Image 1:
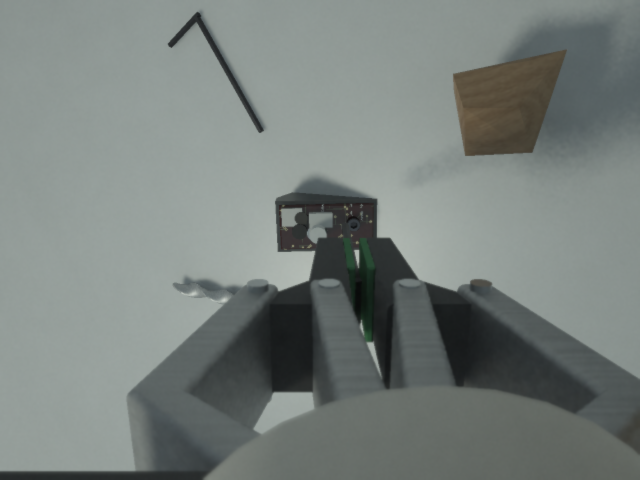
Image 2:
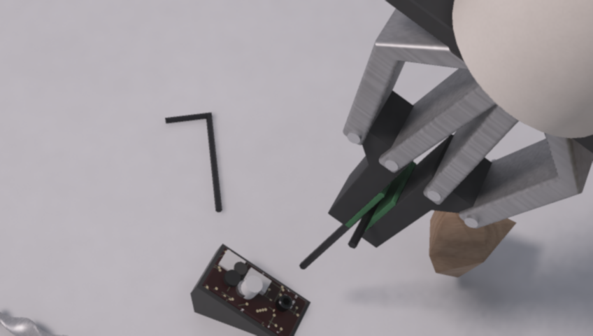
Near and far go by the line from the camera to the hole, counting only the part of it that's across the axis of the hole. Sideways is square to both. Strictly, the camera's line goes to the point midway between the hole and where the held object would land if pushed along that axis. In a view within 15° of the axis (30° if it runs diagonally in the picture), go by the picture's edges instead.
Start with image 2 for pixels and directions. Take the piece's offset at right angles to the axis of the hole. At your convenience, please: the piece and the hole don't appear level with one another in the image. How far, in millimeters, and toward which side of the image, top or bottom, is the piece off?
Toward the top, 7 mm

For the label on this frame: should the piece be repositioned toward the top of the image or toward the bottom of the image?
Bottom

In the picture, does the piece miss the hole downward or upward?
It misses upward in the picture.
